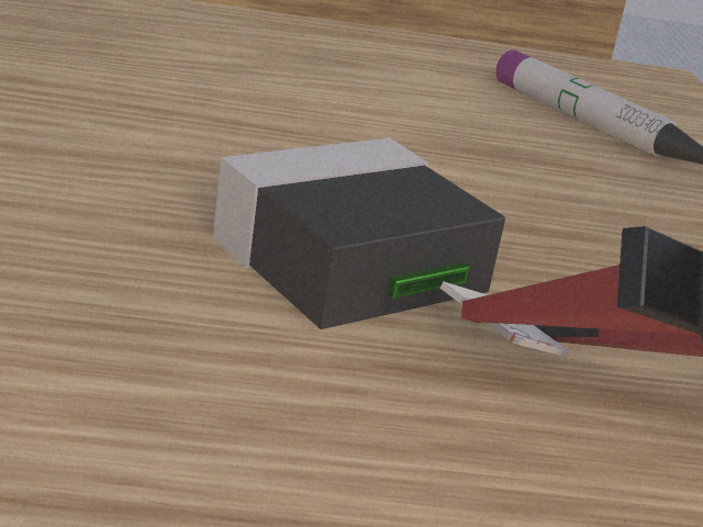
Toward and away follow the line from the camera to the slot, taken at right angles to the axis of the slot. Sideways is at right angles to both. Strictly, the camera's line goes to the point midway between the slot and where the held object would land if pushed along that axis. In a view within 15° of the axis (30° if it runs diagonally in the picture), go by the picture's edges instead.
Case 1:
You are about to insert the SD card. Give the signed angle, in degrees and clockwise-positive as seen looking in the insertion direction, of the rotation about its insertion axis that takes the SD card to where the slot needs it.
-23°
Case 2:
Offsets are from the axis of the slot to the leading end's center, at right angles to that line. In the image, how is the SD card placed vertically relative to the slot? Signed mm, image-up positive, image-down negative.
+3.9 mm
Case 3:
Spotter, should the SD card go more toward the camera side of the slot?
Yes
